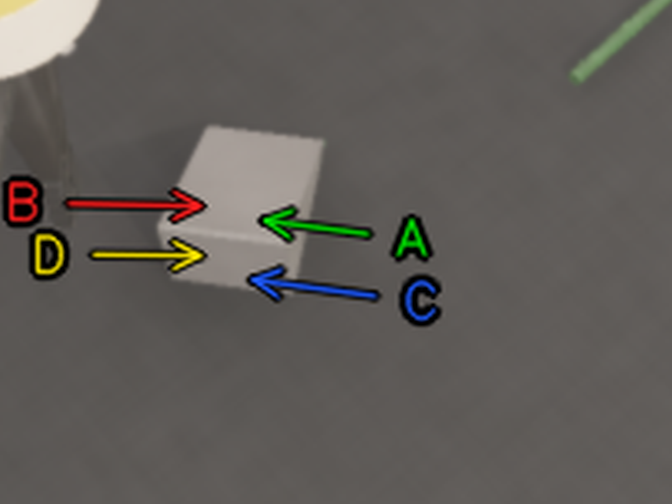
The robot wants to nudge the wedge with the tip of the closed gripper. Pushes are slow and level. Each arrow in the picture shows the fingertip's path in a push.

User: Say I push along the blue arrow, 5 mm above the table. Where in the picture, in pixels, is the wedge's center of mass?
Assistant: [241, 214]

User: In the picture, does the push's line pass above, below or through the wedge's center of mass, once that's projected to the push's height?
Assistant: Below it

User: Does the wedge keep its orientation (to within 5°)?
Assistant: No.
